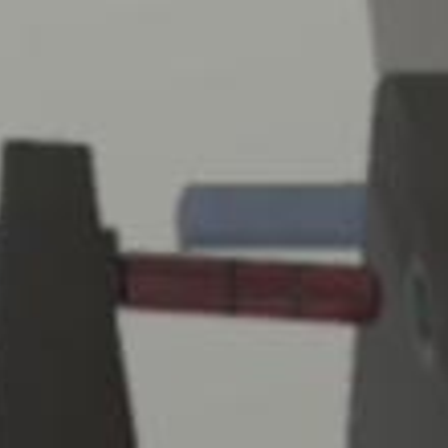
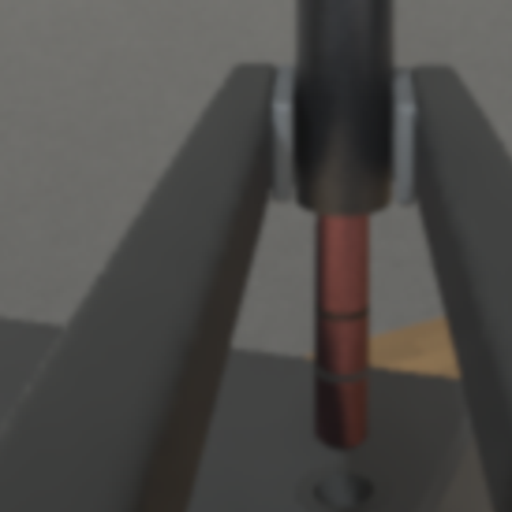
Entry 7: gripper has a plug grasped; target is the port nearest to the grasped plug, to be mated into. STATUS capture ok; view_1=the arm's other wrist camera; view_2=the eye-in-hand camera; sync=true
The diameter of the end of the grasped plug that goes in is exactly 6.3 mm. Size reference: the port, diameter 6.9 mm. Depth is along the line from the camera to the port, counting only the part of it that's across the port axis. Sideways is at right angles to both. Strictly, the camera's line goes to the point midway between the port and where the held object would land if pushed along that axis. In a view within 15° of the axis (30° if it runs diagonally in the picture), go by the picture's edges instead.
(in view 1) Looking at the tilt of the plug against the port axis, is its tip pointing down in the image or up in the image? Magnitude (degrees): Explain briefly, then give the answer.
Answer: Tip at (376, 295)
20 mm back along its center line: (202, 285)
If it were straight, that would be at (202, 297)
The difference has a component of 11.7 px up in the image
At about 9.81 px/mm, that's 11.7 / 9.81 = 1.2 mm
Its tail end leans asin(1.2 / 20) = 3° that way, so its tip points down in the image
Answer: down, 3°
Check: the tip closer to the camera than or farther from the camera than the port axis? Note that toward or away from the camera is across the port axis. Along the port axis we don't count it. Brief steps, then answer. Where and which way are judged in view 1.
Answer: View 1: tip at (376, 295), port at (422, 310)
View 2: tip at (340, 440), port at (343, 490)
Let g be the gap along the axis, d the offset away from view 1's camera, and s the offset downward in view 1
s ≈ -1.5 mm
In view 1 it looks 5.0 mm out along the axis: 0.98 g + 0.21 d = 5.0
In view 2 it looks 0.1 mm across the axis (right is positive): -0.43 d - 0.9 s = 0.1
Solving: g = 4.5 mm, d = 2.9 mm
Answer: farther
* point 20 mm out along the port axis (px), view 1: (245, 311)
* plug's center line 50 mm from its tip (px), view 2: (344, 28)
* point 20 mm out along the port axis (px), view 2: (333, 329)
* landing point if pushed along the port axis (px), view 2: (343, 474)
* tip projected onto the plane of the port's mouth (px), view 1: (415, 295)
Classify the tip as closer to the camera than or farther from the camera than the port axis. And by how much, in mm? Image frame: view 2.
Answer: farther, 3.2 mm
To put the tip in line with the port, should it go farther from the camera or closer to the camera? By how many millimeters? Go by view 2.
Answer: closer, 3.2 mm
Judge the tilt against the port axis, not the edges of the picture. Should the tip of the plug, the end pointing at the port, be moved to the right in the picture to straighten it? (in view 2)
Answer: Yes
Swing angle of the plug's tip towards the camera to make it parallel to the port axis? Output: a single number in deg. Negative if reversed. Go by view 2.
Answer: 0
